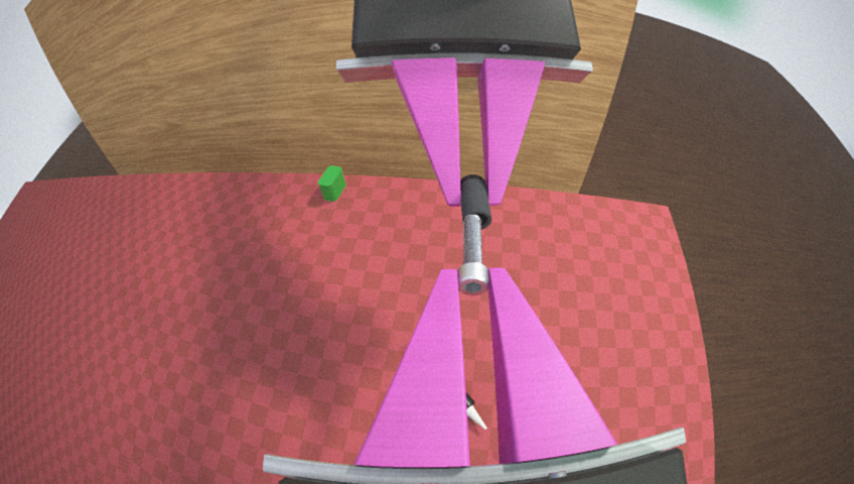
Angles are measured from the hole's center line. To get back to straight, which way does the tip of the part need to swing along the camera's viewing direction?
Toward the camera
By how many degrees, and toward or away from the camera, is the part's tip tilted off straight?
4.8 degrees, away from the camera.
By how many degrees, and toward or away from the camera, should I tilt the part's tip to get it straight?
4.8 degrees, toward the camera.
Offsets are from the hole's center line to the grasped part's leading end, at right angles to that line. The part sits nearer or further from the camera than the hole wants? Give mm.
Nearer, 2.0 mm.
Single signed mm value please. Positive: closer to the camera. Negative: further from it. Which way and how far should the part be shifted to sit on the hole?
-2.0
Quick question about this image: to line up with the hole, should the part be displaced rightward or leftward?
It should be displaced rightward.
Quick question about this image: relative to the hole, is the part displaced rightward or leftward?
It's displaced leftward.
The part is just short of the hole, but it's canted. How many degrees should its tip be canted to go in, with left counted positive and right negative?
+4.0°
